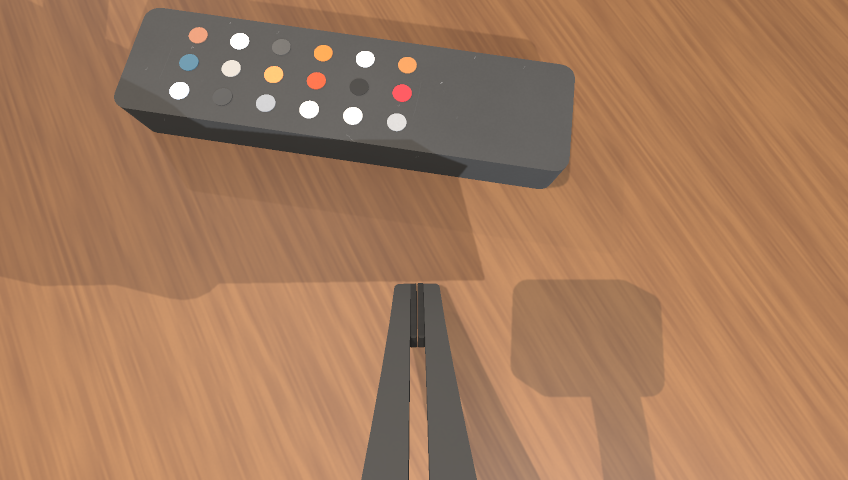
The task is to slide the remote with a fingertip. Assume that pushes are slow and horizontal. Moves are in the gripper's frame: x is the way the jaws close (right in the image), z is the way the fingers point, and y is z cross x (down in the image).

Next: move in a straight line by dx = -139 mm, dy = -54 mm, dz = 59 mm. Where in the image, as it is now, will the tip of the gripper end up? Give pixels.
(64, 90)

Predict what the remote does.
It slides along with almost no turn.

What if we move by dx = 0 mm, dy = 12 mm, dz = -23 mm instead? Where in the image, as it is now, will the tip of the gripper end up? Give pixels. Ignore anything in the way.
(417, 363)
